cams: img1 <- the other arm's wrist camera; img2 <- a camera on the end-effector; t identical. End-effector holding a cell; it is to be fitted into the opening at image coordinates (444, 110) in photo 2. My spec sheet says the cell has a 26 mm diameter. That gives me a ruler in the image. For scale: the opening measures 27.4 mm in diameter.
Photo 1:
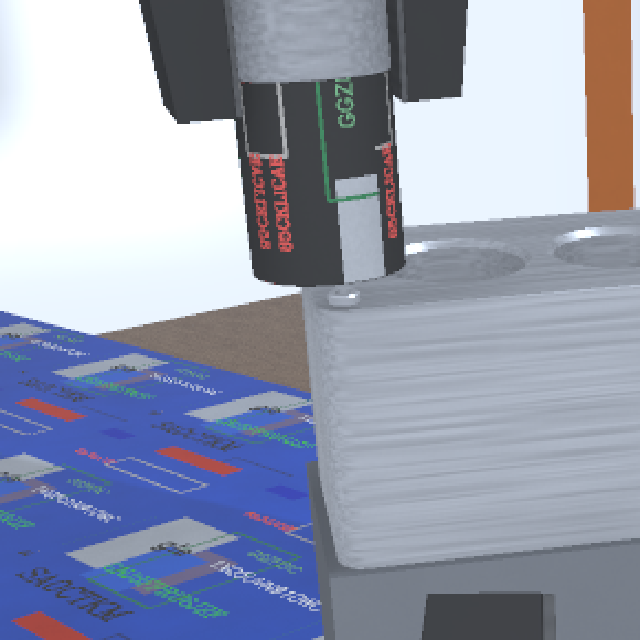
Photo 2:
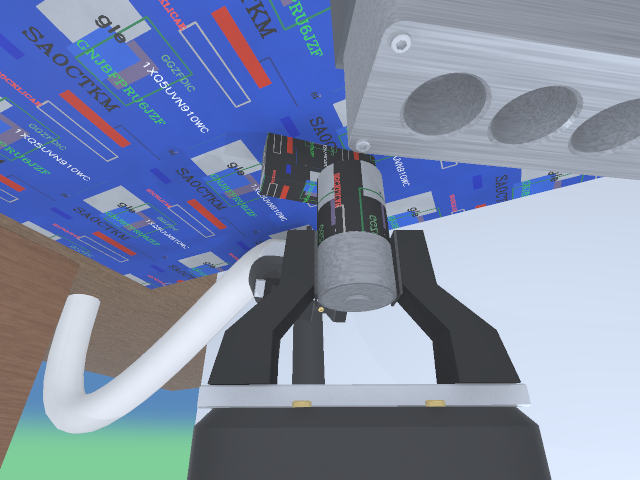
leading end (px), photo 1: (329, 269)
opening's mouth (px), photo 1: (454, 259)
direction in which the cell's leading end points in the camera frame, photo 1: [0.05, 0.90, 0.44]
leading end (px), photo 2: (349, 181)
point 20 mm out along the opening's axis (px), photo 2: (454, 156)
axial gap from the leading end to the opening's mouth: 9 mm
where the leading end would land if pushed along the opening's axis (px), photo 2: (348, 163)
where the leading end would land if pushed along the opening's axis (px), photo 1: (334, 322)
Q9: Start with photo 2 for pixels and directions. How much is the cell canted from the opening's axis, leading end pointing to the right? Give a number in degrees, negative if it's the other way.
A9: -1
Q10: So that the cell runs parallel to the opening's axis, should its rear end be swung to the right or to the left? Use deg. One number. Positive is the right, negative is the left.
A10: -1
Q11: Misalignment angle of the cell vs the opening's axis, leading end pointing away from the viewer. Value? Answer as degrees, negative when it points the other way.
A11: 4
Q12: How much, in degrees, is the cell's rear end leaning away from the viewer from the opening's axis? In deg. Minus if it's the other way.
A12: -4
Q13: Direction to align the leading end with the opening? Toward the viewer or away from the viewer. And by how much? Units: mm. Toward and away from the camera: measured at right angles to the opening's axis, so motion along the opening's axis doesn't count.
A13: 19 mm toward
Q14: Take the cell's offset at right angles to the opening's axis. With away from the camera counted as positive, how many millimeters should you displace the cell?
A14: -19 mm
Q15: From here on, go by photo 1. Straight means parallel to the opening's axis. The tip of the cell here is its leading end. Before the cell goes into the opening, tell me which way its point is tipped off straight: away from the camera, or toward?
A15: Toward
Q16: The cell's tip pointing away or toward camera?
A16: toward
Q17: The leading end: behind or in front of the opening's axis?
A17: in front
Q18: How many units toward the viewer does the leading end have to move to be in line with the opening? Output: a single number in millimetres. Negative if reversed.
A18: -35
